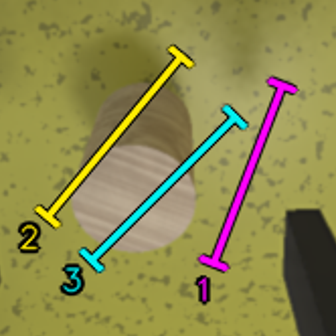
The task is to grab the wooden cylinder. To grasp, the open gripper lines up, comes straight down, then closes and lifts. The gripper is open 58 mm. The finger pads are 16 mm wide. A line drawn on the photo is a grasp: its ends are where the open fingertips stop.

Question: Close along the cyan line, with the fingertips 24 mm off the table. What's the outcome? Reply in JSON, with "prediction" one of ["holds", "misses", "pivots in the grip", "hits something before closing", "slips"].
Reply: {"prediction": "holds"}
